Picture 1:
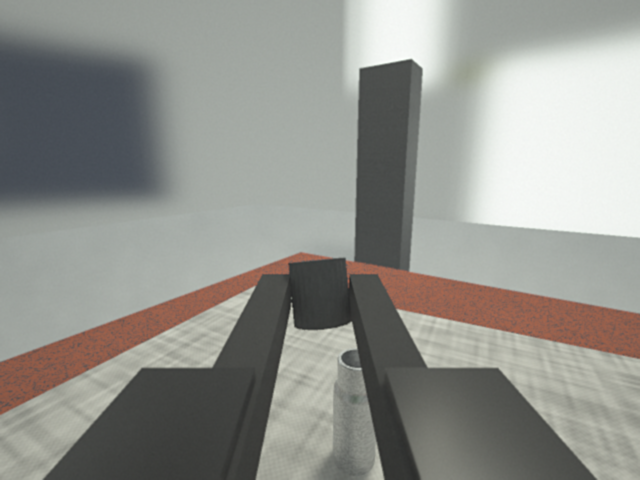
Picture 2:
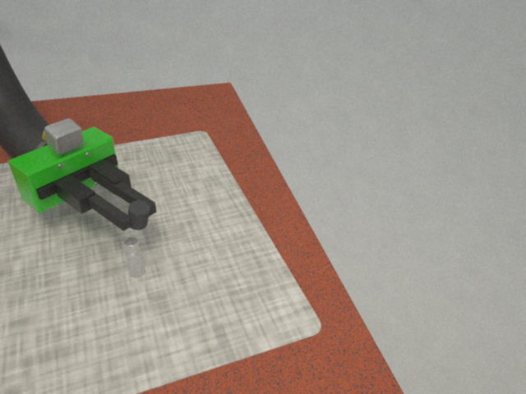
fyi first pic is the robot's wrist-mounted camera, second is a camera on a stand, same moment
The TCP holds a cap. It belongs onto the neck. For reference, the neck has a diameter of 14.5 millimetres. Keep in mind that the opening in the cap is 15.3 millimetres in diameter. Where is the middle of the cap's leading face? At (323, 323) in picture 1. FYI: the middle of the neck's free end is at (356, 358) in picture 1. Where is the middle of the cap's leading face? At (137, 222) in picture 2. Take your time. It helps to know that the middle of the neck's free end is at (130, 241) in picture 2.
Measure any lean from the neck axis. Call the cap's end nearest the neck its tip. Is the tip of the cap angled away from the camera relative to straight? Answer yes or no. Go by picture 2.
yes
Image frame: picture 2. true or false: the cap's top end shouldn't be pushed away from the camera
false
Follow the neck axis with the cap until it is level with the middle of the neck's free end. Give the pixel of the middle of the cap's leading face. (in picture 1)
(322, 362)
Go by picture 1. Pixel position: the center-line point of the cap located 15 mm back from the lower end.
(318, 281)
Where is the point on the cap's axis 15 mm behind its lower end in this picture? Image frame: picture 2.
(138, 212)
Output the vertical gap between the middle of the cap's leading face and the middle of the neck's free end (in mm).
16
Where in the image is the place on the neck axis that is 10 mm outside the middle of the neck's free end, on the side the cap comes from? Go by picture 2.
(129, 234)
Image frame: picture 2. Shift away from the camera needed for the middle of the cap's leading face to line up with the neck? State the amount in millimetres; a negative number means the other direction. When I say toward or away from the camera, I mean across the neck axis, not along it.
-9
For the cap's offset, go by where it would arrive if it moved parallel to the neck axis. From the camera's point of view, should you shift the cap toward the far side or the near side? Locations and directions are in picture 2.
The near side
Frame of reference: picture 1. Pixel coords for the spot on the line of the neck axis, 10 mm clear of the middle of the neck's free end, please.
(357, 334)
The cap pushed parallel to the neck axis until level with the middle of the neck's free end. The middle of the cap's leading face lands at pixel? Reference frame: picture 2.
(139, 234)
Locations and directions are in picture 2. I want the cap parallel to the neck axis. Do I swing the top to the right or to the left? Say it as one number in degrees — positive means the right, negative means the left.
-13
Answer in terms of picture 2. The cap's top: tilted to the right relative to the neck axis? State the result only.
yes
